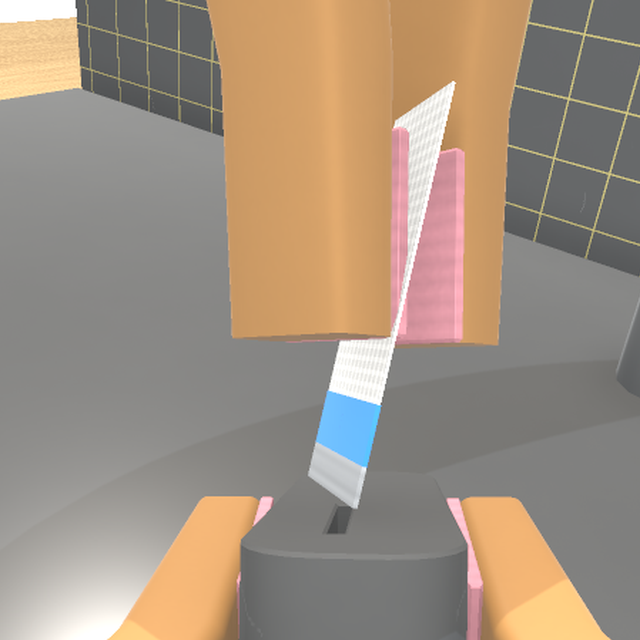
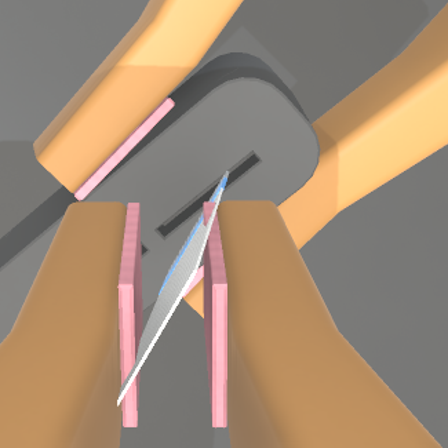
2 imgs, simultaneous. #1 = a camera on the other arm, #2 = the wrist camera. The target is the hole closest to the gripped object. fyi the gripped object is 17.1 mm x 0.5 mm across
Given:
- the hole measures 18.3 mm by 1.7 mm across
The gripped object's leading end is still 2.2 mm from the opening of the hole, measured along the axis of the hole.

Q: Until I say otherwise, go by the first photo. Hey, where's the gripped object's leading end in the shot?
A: (330, 490)
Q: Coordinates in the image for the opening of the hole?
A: (340, 516)
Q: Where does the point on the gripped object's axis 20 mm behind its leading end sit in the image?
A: (373, 303)
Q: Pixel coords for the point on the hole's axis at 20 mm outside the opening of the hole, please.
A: (343, 317)
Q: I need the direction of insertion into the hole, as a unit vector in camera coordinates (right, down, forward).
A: [-0.01, 1.00, 0.00]
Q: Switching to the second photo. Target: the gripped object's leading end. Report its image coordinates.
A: (198, 221)
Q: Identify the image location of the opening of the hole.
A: (207, 196)
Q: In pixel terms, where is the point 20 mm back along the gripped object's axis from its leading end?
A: (180, 268)
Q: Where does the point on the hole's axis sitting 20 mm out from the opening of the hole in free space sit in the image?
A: (216, 263)
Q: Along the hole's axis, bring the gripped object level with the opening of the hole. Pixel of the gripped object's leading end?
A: (198, 214)
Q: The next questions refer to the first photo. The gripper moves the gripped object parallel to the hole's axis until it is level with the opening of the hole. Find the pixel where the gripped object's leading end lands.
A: (329, 511)
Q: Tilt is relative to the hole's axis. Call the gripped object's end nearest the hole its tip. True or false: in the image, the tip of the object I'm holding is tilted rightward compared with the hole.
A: False
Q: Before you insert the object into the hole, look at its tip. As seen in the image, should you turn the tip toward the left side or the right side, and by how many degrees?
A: The right side, 12 degrees
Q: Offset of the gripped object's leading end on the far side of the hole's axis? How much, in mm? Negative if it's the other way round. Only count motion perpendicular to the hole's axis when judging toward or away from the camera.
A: 3.1
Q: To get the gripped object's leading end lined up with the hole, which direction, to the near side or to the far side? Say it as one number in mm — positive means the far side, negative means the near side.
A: -3.1
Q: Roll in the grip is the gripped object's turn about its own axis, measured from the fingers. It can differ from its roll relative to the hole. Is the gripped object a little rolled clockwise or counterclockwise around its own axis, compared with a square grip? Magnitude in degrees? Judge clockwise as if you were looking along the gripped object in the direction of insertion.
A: 30° clockwise
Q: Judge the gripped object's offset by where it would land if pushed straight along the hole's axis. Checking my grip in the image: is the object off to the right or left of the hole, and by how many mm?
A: Left, 1.1 mm
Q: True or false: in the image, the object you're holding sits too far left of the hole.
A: True
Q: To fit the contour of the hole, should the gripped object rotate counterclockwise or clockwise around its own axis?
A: clockwise
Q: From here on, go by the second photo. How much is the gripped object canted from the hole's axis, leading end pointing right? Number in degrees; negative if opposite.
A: 7
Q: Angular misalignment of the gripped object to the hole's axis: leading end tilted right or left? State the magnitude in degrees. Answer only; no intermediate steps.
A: 7° right
